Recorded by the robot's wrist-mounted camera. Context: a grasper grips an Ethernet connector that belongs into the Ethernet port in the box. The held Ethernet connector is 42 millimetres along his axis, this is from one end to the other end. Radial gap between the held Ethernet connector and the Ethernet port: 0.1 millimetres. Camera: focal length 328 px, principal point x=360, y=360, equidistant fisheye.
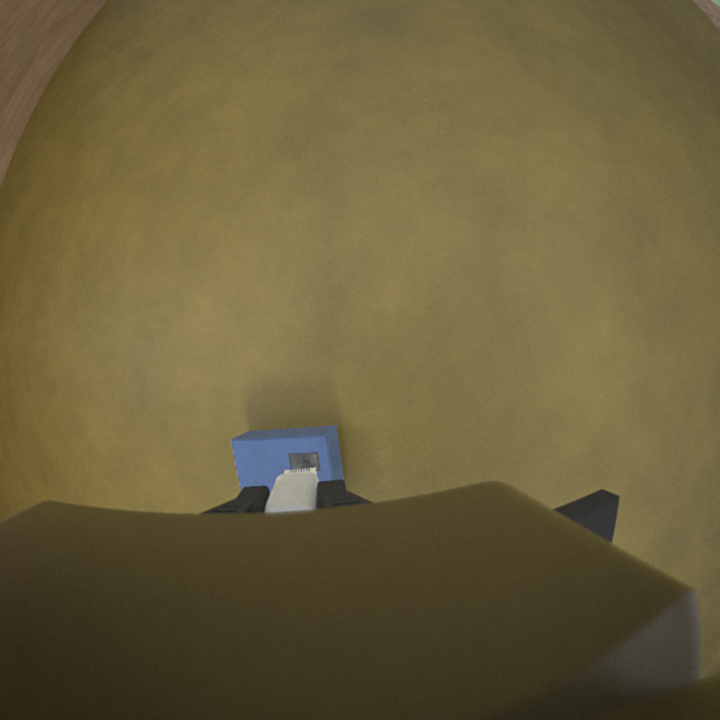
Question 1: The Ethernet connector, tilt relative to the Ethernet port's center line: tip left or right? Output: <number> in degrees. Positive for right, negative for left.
-14
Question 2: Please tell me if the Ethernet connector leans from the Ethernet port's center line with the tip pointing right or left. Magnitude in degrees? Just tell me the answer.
Left, 14°
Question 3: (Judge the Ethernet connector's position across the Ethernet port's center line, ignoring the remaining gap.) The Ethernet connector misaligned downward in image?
No
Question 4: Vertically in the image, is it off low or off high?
High
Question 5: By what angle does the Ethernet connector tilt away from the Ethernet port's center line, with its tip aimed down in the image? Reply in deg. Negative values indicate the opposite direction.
2
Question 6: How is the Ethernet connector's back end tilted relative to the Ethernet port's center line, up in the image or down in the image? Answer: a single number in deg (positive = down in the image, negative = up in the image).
-2
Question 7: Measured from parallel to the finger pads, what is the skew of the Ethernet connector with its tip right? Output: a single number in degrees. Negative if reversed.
0
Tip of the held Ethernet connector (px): x=301, y=477
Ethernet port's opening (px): x=304, y=462
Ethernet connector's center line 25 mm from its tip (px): x=296, y=503
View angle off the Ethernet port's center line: 25°
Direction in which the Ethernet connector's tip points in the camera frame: [-0.11, 0.03, 0.99]
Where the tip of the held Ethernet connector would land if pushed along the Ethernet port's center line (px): x=315, y=461
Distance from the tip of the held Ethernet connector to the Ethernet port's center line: 5 mm
